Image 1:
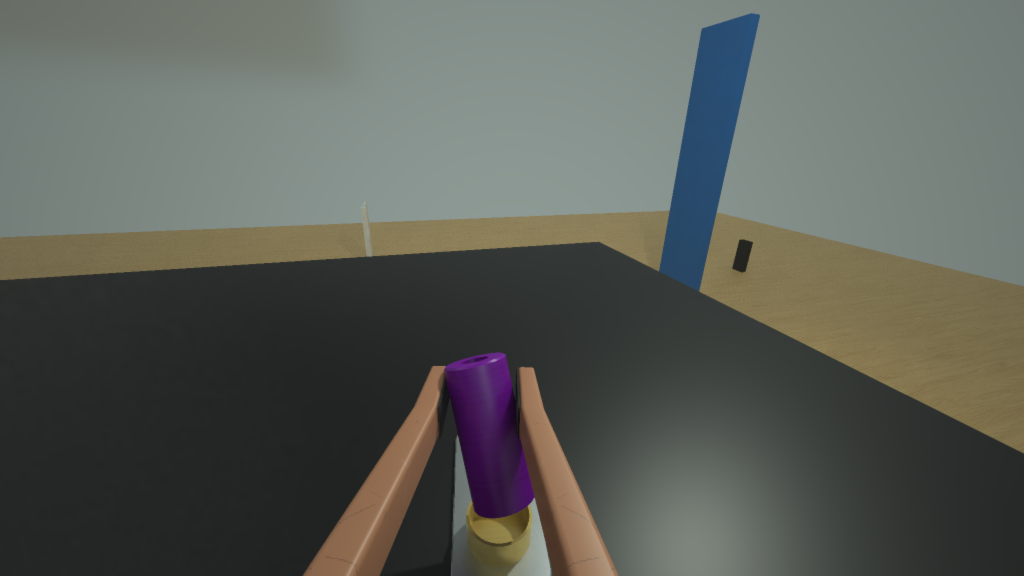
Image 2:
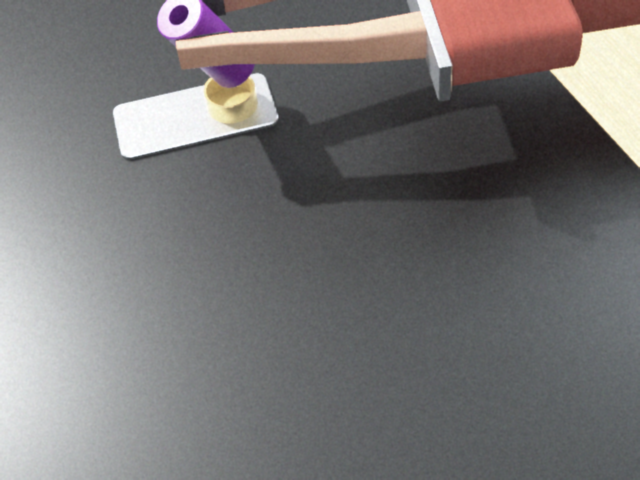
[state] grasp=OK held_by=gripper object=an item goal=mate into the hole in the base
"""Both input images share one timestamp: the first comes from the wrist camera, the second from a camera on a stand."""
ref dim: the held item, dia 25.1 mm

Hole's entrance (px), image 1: [499, 514]
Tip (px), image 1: [504, 499]
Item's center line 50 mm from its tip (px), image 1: [478, 376]
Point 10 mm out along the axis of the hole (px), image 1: [499, 496]
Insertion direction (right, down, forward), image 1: [-0.03, 0.93, 0.37]
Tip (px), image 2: [233, 66]
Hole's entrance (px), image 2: [229, 88]
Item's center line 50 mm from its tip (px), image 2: [185, 21]
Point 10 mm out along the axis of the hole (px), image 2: [226, 75]
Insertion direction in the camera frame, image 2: [0.06, 0.60, 0.80]
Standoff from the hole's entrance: 14 mm
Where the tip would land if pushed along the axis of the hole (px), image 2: [237, 85]
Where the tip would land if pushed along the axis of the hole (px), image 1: [503, 523]
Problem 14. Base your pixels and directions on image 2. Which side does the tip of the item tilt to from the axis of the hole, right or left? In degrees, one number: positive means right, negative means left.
23
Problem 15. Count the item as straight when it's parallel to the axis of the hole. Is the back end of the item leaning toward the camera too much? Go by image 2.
Yes
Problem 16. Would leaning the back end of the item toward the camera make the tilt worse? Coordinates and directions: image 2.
Yes
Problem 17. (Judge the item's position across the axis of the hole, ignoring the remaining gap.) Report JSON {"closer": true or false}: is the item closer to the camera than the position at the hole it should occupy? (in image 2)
{"closer": false}
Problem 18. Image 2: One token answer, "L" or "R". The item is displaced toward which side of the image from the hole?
R
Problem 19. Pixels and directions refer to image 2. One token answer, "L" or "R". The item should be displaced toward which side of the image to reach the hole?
L
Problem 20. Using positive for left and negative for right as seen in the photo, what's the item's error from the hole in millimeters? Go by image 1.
-2 mm
